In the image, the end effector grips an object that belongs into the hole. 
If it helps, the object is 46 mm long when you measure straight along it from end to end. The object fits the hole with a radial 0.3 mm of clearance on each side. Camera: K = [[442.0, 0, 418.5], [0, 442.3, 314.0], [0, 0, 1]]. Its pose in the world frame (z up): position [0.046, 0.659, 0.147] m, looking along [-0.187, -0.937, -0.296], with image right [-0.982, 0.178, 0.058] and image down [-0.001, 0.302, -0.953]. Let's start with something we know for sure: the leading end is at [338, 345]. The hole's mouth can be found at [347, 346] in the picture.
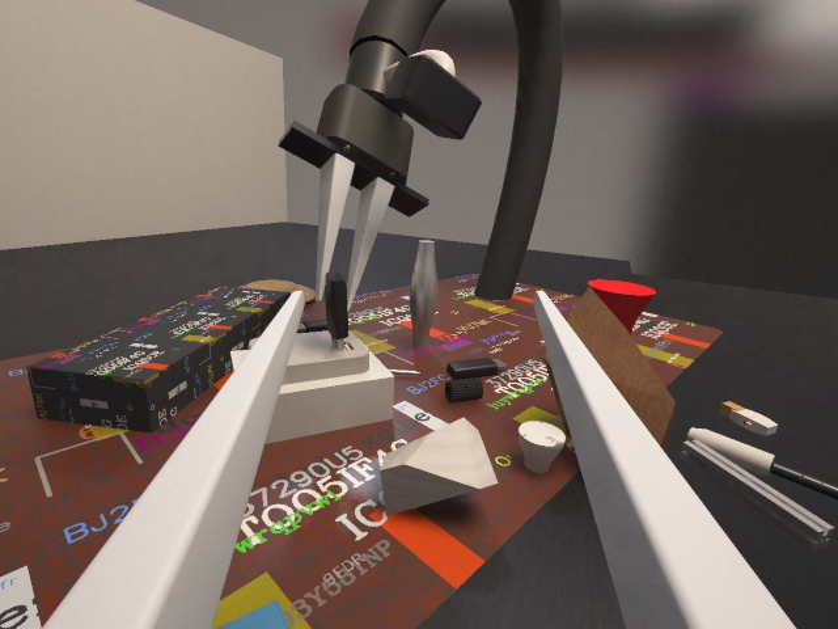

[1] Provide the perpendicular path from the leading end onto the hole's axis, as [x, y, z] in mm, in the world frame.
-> [-5.8, -1.7, 0.0]
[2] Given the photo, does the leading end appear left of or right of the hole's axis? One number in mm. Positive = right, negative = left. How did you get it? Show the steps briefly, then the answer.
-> Leading end at [338, 345], hole at [347, 346]
Gap along the axis ≈ 1.1 mm
Pushed straight in, it lands at [338, 347]
Its miss has a component of 9.5 px left
Scale that way ≈ 1.64 px/mm
Offset = 9.5 / 1.64 = 5.8 mm
So: -5.8
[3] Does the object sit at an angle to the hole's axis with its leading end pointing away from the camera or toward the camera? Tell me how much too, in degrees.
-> Away, 9°
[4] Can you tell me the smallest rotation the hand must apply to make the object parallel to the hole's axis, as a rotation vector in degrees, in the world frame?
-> [9, -3, 0]
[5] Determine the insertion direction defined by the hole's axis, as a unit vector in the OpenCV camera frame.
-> [-0.06, 0.95, 0.30]
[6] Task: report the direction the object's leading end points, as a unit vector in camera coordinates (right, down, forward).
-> [-0.04, 0.90, 0.44]
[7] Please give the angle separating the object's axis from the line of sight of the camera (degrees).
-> 60°
